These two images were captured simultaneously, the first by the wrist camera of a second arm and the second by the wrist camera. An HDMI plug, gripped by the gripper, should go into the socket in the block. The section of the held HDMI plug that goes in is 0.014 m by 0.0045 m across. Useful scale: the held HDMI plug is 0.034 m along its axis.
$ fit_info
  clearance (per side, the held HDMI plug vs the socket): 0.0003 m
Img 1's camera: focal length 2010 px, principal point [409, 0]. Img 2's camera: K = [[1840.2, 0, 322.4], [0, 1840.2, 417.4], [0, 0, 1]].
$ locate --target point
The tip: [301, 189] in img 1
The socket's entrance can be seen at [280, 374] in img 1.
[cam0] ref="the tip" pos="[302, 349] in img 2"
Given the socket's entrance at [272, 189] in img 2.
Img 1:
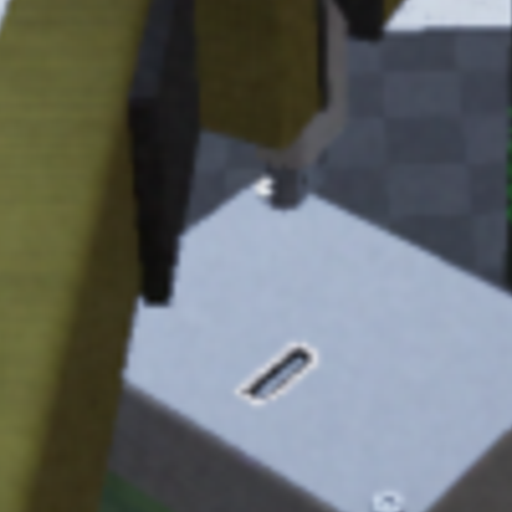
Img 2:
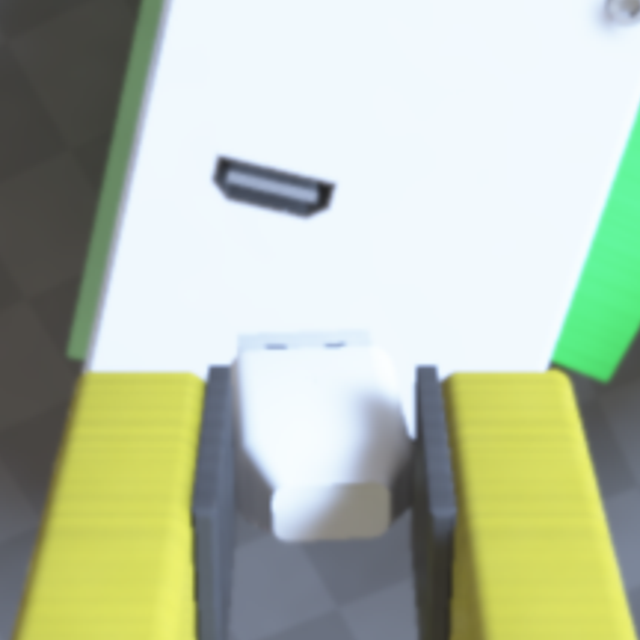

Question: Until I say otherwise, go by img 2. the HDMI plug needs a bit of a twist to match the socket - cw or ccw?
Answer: cw
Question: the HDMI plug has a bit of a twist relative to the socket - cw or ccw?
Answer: ccw
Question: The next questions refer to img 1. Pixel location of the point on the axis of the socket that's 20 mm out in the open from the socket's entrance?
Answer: [275, 283]
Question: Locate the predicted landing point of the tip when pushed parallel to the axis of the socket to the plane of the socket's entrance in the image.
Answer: [309, 364]
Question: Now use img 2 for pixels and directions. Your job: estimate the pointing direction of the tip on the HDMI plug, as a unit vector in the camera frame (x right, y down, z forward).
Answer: [-0.09, -0.46, 0.88]
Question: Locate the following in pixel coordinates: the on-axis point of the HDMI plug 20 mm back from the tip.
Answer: [318, 437]
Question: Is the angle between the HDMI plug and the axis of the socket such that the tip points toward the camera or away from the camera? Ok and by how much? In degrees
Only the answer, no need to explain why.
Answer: 1 degree away
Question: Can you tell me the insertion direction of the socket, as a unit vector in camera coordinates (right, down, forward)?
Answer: [0.00, -0.47, 0.88]
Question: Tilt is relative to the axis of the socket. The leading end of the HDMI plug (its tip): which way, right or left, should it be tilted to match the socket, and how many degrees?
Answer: Right, 5°
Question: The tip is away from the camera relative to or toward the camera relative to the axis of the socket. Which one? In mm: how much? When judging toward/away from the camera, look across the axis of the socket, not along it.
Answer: 3.2 mm away
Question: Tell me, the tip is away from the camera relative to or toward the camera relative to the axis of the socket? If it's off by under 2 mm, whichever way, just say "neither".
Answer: Away
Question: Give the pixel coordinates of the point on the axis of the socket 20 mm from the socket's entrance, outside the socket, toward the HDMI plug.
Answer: [267, 253]
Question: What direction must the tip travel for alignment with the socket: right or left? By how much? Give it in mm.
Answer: 4.3 mm left
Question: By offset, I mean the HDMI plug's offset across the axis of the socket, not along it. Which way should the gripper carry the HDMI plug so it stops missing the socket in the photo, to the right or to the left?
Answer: It should carry it to the left.
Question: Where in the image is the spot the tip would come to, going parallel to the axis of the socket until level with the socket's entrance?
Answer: [305, 215]
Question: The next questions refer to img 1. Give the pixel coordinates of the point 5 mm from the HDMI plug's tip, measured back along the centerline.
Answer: [300, 162]
